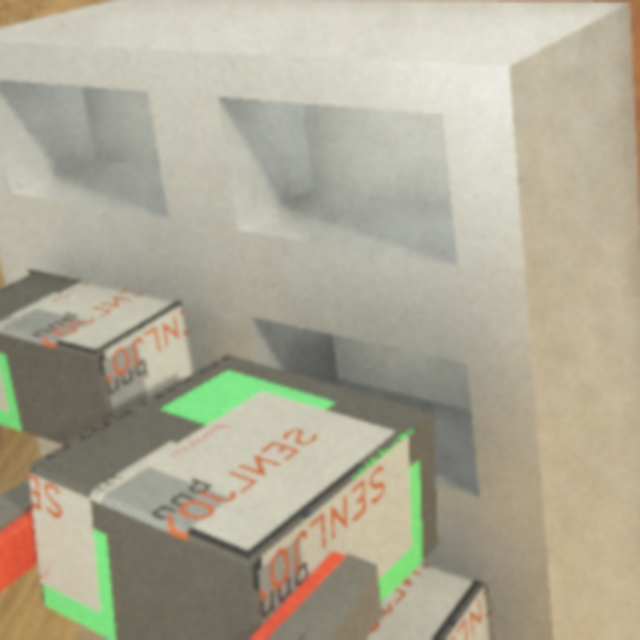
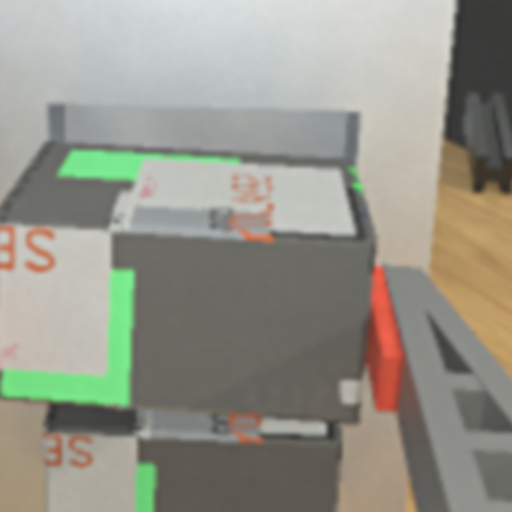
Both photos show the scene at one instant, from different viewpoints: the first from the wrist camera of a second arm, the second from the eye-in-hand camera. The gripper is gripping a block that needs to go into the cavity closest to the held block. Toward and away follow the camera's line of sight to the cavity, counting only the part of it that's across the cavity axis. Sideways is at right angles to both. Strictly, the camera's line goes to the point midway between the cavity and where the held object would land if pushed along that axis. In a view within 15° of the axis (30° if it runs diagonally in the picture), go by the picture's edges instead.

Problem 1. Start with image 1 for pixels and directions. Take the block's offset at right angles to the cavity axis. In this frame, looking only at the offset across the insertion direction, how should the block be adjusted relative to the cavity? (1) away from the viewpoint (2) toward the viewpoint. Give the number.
2

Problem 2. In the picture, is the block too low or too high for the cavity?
It's too low in the picture.

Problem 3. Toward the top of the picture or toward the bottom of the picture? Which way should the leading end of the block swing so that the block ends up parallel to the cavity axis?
Up

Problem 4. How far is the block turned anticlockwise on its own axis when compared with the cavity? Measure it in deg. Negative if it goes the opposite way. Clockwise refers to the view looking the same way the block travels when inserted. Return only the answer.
-1.5

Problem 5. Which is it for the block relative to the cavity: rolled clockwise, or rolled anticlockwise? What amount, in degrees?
Clockwise, 1.5 deg
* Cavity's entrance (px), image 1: (359, 402)
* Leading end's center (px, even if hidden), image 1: (329, 442)
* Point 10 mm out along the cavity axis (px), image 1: (322, 436)
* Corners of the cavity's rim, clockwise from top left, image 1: (250, 316), (466, 363), (479, 497), (268, 436)
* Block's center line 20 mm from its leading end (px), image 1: (241, 508)
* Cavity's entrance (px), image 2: (200, 188)
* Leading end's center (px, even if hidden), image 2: (193, 225)
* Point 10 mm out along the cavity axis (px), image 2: (198, 213)
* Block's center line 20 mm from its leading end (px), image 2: (186, 270)
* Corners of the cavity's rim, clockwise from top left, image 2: (46, 103), (361, 111), (349, 270), (49, 260)
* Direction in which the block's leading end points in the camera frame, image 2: [0.09, -0.30, 0.95]
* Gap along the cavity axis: 7.8 mm
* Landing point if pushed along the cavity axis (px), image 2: (195, 206)
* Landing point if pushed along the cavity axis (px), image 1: (358, 416)
